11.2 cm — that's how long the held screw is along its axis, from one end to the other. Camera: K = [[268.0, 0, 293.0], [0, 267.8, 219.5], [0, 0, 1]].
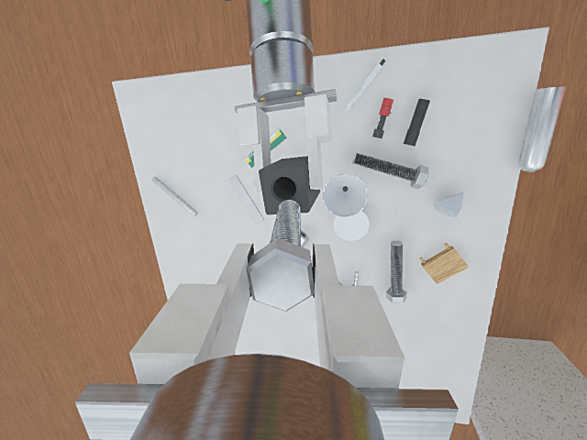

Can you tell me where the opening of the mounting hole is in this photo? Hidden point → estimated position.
[284, 189]
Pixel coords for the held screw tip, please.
[289, 210]
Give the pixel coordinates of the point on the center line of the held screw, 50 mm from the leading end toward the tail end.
[286, 232]
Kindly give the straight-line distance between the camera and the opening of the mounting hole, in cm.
23.8 cm
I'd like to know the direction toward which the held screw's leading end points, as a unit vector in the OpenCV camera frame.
[0.02, -0.35, 0.94]
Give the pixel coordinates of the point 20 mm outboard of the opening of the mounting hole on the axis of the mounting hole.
[277, 194]
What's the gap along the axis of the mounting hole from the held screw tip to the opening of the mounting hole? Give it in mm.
Unclear at this size: roughly 5 to 30 mm. A closer look would help.
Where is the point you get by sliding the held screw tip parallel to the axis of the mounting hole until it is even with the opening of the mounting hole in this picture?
[291, 207]
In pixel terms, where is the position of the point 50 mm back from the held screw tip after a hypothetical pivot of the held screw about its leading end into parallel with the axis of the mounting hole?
[271, 232]
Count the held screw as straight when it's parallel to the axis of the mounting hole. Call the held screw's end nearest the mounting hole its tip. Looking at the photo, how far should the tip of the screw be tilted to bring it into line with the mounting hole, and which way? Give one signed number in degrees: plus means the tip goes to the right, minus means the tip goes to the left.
12°
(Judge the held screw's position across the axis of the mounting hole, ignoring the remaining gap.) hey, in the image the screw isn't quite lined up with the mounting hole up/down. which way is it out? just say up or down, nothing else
down
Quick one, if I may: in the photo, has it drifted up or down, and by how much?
Down, 16 mm
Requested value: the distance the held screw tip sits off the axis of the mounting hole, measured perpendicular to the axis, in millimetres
18 mm
